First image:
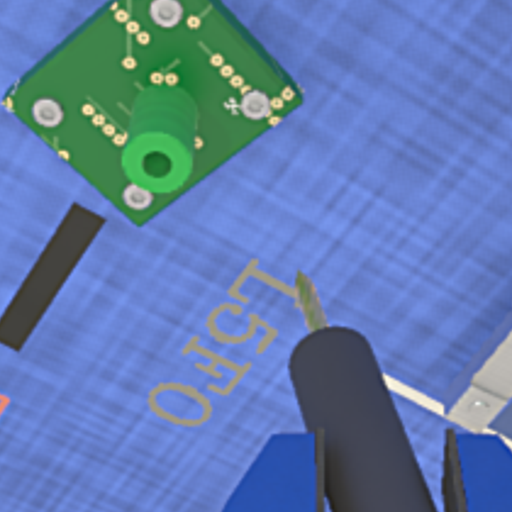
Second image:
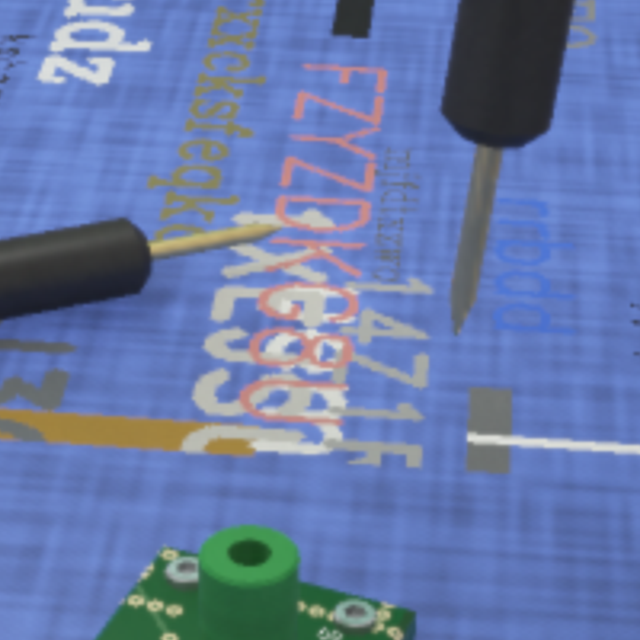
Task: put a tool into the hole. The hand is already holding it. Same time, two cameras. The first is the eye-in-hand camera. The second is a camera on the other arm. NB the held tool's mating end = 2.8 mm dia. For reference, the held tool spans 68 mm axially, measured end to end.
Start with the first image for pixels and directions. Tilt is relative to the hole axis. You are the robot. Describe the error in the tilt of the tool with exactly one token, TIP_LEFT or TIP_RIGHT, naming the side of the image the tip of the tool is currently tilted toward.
TIP_LEFT
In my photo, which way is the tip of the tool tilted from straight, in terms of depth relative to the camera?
Away from the camera
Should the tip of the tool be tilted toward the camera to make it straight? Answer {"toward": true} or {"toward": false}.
{"toward": true}
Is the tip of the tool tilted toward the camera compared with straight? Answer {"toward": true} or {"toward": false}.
{"toward": false}
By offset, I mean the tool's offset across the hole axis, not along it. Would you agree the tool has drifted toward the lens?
No
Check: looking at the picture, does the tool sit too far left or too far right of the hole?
Too far right
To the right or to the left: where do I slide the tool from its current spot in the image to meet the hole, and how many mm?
To the left, 22 mm
